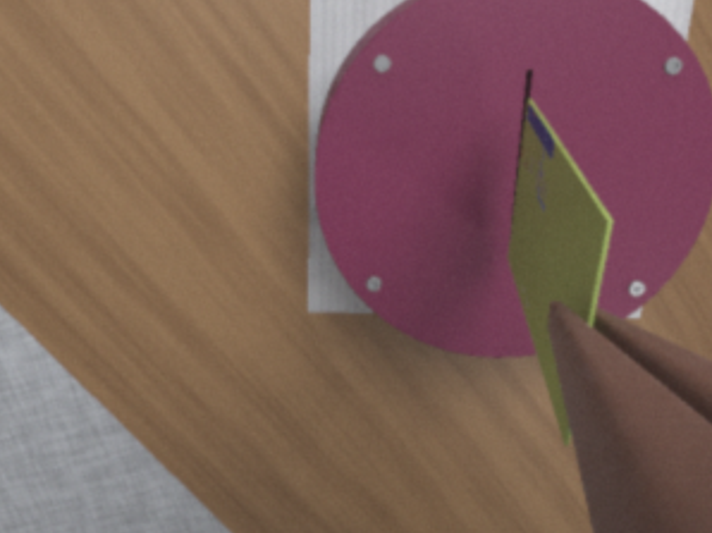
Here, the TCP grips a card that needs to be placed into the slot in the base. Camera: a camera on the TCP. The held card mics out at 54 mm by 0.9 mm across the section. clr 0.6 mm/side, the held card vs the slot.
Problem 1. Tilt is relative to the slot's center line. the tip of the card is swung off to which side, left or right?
right
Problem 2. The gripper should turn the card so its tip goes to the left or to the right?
So the tip goes to the left.
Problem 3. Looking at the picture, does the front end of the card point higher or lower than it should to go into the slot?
higher
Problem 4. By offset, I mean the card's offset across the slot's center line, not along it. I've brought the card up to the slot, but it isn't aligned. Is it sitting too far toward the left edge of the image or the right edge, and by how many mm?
The left edge, 3.6 mm
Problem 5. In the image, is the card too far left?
Yes
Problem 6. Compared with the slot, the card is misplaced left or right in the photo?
Left
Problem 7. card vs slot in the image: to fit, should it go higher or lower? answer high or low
high
